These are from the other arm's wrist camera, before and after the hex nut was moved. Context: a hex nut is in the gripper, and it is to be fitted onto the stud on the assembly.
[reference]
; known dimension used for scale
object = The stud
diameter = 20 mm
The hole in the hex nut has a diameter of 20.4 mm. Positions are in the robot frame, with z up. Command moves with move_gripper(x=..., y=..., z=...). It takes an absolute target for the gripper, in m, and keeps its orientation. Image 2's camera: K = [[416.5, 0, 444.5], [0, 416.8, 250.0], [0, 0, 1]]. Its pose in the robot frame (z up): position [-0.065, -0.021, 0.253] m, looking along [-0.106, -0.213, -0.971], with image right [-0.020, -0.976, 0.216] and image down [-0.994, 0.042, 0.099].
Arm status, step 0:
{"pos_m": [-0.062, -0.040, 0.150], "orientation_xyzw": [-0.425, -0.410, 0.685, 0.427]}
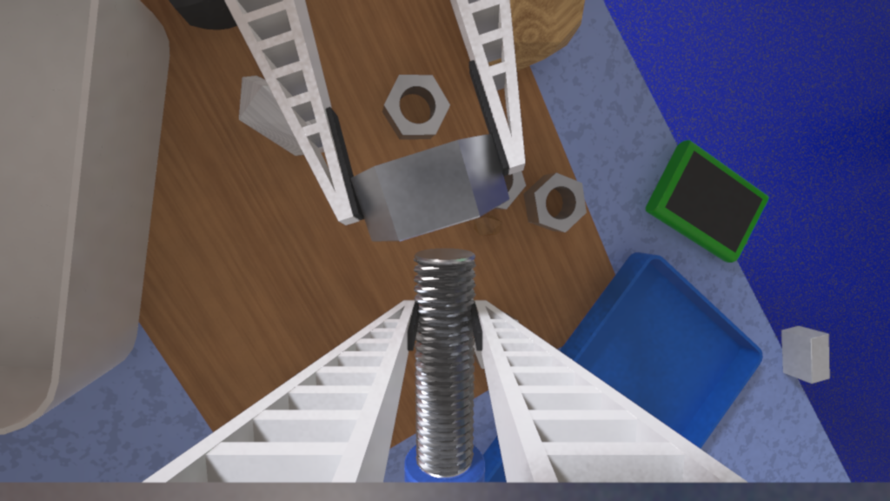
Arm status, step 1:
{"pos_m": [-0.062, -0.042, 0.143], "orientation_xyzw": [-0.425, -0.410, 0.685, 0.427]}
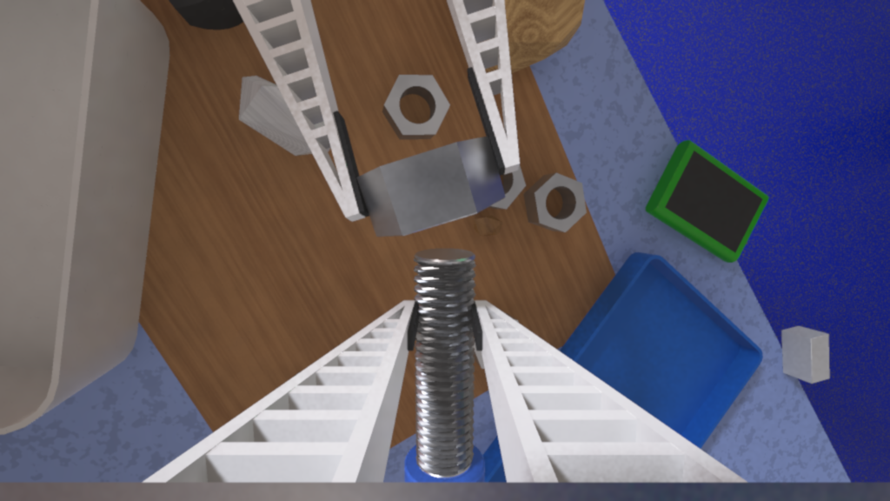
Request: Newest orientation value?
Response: [-0.425, -0.410, 0.685, 0.427]

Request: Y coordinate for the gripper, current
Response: -0.042

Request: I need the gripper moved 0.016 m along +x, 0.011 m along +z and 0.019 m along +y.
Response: move_gripper(x=-0.046, y=-0.023, z=0.154)
